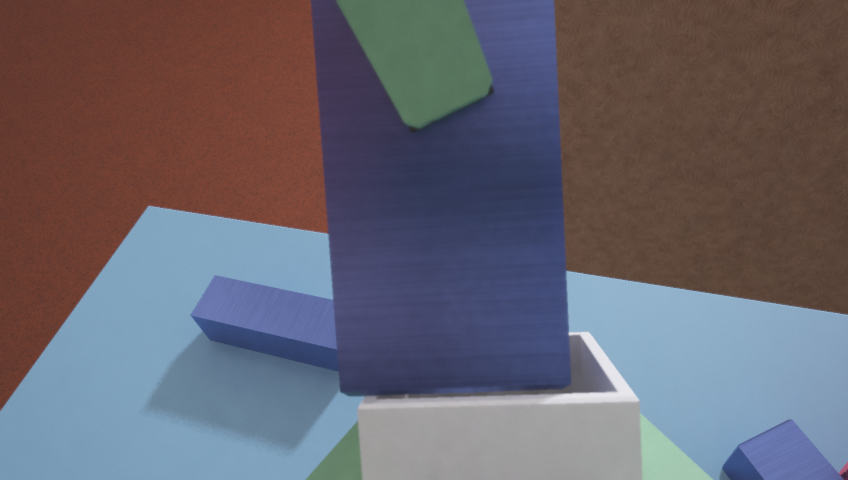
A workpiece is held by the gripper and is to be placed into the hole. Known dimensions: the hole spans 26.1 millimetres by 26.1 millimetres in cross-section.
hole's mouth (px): (492, 362)
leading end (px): (457, 363)
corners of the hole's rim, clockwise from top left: (405, 341), (580, 334), (618, 392), (375, 399)
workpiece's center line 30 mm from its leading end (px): (443, 128)
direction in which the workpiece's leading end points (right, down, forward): [0.06, 1.00, 0.08]
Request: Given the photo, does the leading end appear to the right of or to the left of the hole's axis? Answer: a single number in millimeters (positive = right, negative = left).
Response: -4.6
